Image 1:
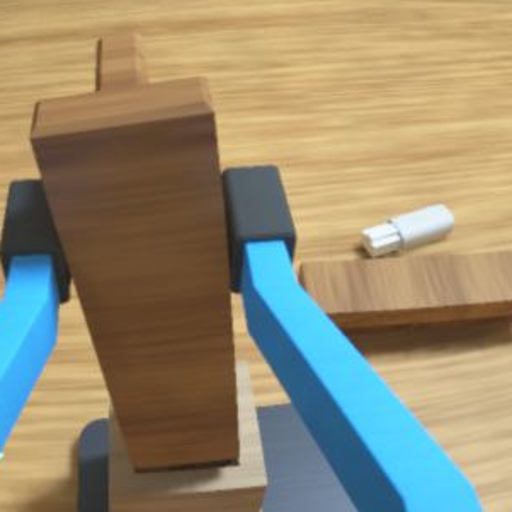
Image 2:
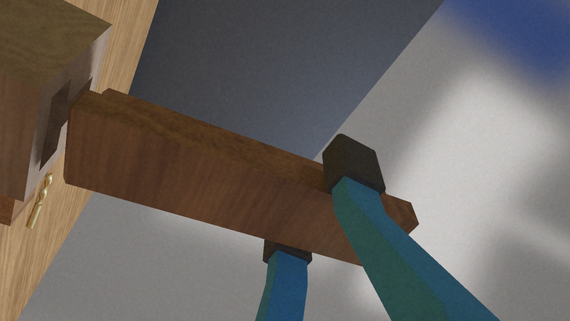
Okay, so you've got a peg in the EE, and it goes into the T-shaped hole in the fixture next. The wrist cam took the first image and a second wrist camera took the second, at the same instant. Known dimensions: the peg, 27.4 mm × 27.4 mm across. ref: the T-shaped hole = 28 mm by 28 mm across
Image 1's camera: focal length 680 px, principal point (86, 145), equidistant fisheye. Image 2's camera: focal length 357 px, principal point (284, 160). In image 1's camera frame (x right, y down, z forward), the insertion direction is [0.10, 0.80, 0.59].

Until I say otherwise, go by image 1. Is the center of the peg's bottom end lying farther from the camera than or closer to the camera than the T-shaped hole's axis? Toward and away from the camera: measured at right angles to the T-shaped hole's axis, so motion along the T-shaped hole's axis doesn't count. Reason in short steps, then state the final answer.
Image 1: tip at (184, 421), T-shaped hole at (183, 425)
Image 2: tip at (85, 119), T-shaped hole at (69, 109)
Let g be the gap along the axis, d the offset away from image 1's camera, and s the offset to the right in image 1
s ≈ 0.1 mm
In image 1 it looks 1.3 mm out along the axis: 0.5 g + 0.87 d = 1.3
In image 2 it looks 4.7 mm out along the axis: 0.97 g + 0.18 d + 0.13 s = 4.7
Solving: g = 5.1 mm, d = -1.4 mm
Final answer: closer

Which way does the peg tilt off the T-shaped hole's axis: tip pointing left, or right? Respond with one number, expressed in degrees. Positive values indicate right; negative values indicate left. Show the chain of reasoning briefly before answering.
Tip at (184, 421)
50 mm back along its center line: (163, 304)
If it were straight, that would be at (186, 303)
The difference has a component of 23.1 px left
At about 4.69 px/mm, that's 23.1 / 4.69 = 4.9 mm
Its back end leans asin(4.9 / 50) = 6° that way, so its tip points right
Final answer: 6
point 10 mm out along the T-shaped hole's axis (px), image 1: (183, 407)
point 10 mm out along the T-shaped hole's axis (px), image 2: (104, 124)
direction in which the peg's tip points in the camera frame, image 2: [-0.91, -0.32, -0.26]
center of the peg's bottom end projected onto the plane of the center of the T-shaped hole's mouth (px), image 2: (67, 112)
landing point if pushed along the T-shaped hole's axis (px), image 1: (183, 430)

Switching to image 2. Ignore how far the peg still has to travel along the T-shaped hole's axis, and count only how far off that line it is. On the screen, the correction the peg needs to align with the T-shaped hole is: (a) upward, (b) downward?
(a) upward

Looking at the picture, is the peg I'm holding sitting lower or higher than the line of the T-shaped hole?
lower
